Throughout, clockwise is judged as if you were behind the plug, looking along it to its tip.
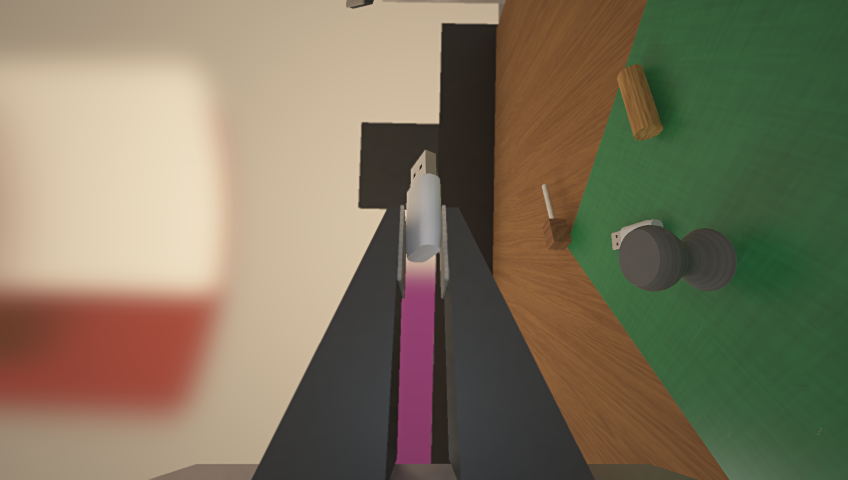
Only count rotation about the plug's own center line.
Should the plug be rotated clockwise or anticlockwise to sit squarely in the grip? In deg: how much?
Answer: 28 degrees anticlockwise
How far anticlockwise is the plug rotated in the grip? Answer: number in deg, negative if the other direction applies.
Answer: -28
